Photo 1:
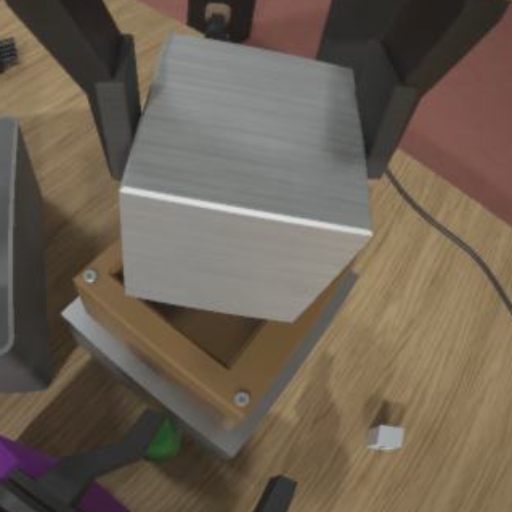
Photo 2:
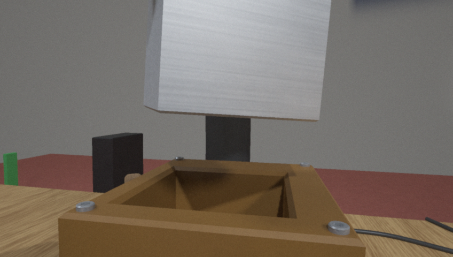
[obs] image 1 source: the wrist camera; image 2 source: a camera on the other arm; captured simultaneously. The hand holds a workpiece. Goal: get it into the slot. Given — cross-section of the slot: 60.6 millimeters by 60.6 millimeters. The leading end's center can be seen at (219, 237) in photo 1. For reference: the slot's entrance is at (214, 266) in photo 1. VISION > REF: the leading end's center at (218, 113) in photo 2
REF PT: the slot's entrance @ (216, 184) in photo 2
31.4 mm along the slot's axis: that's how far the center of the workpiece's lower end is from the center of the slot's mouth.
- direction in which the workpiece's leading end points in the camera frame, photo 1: [-0.10, 0.58, 0.81]
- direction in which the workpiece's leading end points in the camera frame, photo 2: [-0.07, 0.99, 0.08]

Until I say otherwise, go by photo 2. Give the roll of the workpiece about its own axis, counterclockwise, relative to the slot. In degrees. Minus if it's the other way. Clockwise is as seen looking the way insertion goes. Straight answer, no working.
31
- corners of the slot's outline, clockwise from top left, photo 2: (114, 201), (175, 166), (284, 172), (290, 215)

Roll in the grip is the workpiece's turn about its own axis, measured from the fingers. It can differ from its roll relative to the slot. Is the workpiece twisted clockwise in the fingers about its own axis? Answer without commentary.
yes
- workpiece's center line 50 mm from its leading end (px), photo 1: (247, 151)
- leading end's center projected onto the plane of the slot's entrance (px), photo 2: (217, 186)
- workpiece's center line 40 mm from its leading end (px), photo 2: (225, 15)

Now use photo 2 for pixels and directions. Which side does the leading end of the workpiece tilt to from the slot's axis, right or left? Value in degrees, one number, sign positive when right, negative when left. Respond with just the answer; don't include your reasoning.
-3

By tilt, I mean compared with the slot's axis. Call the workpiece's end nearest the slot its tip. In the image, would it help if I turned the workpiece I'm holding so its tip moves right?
Yes

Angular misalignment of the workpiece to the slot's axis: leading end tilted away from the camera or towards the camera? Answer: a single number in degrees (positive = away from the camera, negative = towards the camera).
1
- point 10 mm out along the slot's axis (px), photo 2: (216, 161)
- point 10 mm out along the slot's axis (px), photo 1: (216, 255)
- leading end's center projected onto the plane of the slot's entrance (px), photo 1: (211, 274)

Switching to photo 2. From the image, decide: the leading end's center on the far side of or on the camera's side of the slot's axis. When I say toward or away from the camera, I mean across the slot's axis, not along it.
camera's side

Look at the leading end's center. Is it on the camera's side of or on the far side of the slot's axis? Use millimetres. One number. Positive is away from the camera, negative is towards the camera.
-4.2
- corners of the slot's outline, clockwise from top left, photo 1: (113, 272), (202, 185), (308, 258), (227, 363)

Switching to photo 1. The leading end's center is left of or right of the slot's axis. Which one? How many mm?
left, 0.5 mm
